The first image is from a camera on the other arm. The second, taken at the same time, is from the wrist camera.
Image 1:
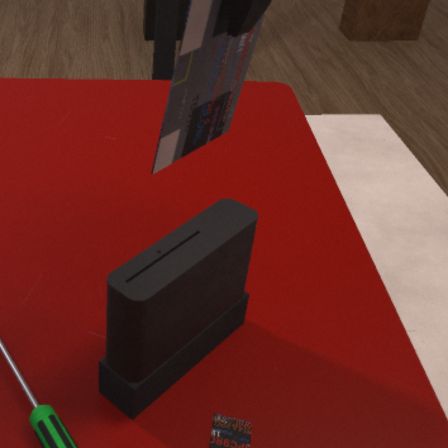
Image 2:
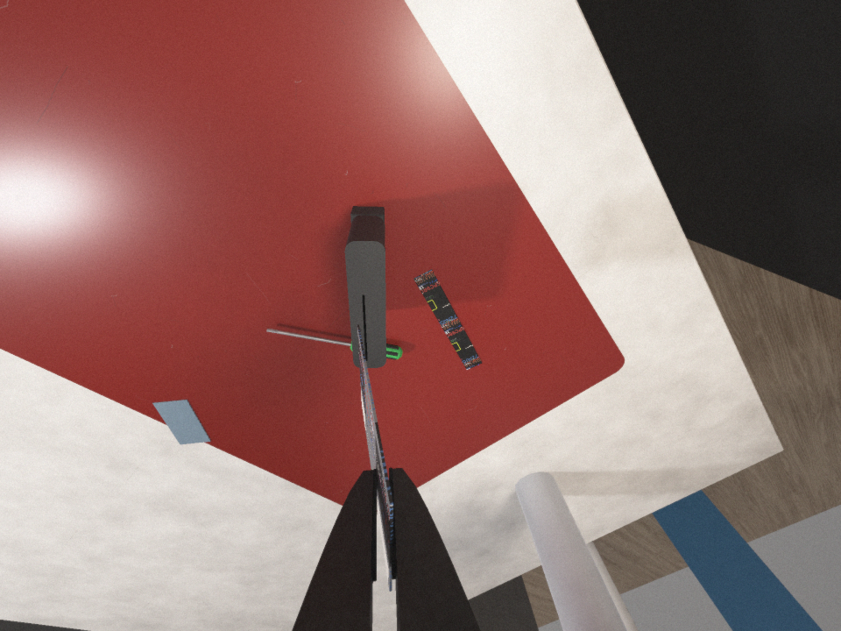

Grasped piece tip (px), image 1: (191, 151)
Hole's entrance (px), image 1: (164, 255)
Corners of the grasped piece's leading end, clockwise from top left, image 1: (153, 172), (224, 131), (226, 132), (154, 173)
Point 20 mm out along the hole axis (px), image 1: (167, 222)
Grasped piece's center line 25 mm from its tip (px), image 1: (204, 105)
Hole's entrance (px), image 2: (365, 330)
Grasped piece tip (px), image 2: (360, 367)
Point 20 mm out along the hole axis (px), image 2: (363, 348)
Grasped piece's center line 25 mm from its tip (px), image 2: (366, 403)
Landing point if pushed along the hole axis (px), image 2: (364, 313)
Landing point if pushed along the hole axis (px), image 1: (182, 243)

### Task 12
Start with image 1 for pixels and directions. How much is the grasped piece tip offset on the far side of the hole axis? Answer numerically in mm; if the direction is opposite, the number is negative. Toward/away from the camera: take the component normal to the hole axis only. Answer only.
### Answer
11

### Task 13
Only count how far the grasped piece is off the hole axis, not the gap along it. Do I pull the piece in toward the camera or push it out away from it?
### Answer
Pull it in toward the camera, 11 mm.

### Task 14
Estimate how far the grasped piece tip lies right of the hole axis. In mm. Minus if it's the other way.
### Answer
8

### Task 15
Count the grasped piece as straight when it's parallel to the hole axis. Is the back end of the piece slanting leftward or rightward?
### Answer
It slants rightward.

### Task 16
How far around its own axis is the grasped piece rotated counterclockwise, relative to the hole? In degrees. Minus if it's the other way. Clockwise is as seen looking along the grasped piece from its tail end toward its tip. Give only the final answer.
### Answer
-0.3

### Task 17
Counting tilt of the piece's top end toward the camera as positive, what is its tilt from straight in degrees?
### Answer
5.0°

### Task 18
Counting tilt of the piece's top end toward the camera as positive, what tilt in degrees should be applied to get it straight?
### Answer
-5.0°
